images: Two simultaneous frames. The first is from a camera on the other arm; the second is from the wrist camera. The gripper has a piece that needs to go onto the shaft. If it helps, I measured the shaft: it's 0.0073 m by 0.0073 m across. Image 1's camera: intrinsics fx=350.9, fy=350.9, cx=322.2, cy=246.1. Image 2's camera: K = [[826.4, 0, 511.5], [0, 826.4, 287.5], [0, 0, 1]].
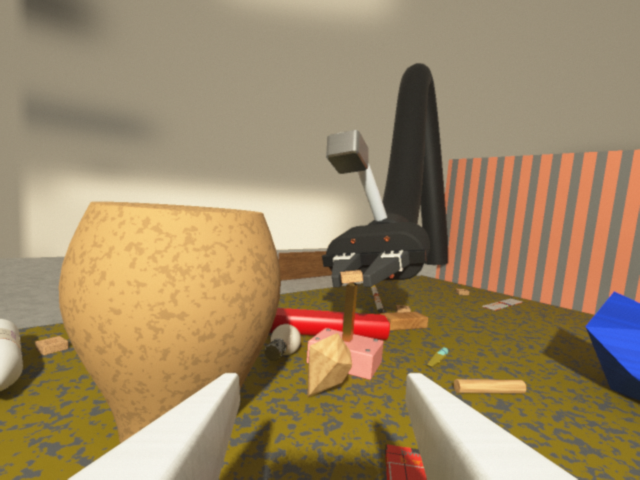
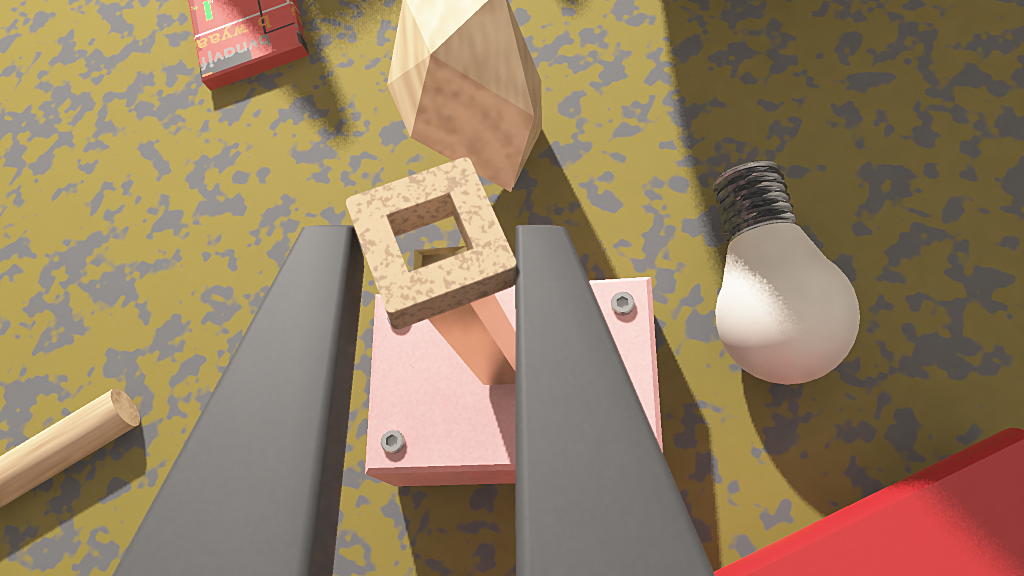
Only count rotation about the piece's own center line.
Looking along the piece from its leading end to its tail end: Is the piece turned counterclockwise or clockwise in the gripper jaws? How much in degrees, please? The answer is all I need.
clockwise, 22.2°
